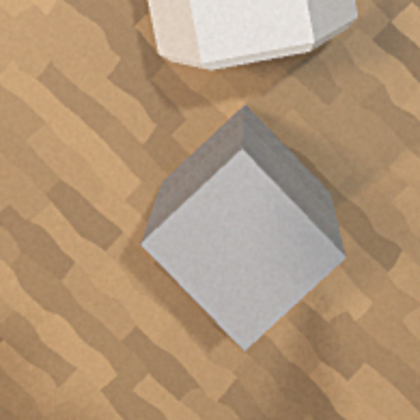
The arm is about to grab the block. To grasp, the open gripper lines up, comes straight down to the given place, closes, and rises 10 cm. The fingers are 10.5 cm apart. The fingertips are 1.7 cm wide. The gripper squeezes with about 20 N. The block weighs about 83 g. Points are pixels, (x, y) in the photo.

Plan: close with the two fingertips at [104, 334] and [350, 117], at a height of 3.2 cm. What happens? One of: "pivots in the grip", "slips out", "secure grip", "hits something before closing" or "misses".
secure grip
